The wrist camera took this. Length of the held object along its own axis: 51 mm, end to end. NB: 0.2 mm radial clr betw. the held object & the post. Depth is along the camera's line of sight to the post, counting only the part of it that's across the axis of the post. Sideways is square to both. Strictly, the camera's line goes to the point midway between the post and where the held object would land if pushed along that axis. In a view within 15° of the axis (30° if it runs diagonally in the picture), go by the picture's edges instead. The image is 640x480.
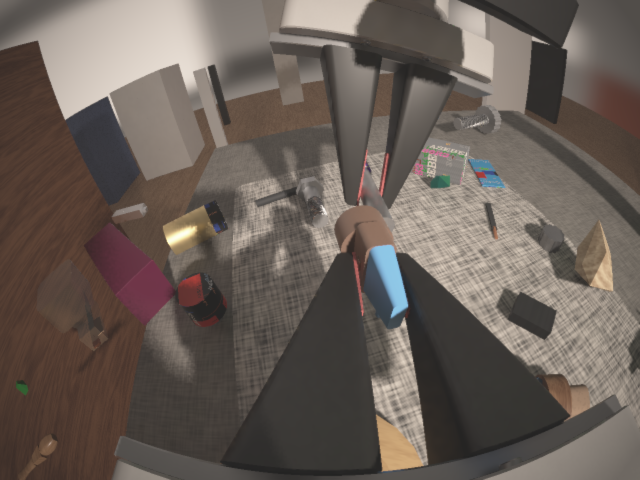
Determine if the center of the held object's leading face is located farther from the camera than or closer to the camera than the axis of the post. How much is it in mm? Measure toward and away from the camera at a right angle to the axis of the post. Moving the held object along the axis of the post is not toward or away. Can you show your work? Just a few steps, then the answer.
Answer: Leading end at [358, 226], post at [383, 227]
Gap along the axis ≈ 2.3 mm
Pushed straight on, it lands at [357, 223]
Its miss has a component of 12.2 px closer to the camera
Scale that way ≈ 1.65 px/mm
Offset = 12.2 / 1.65 = 7.4 mm
Answer: closer, 7.4 mm
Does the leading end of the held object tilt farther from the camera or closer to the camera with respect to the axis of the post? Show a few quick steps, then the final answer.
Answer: If it were straight, the held object would be seen about 38° from end-on
It's seen about 41° from end-on
Its tail end leans 41 - 38 = 3° farther from the camera, so its leading end points closer to the camera
Answer: closer
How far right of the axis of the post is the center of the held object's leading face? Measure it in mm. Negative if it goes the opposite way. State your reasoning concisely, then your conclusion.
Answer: Leading end at [358, 226], post at [383, 227]
Gap along the axis ≈ 2.3 mm
Pushed straight on, it lands at [357, 223]
Its miss has a component of 22.9 px left
Scale that way ≈ 2.11 px/mm
Offset = 22.9 / 2.11 = 10.9 mm
Answer: -10.9
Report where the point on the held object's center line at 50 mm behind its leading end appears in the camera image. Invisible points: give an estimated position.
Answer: [396, 315]
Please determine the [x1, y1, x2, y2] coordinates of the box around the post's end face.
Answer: [372, 217, 394, 236]
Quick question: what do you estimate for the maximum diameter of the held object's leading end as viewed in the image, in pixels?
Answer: 50 px
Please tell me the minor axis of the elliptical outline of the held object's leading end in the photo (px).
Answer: 38 px
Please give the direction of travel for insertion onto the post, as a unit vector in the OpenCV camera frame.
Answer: [-0.07, -0.63, 0.77]
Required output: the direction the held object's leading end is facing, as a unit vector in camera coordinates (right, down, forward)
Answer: [-0.16, -0.63, 0.76]
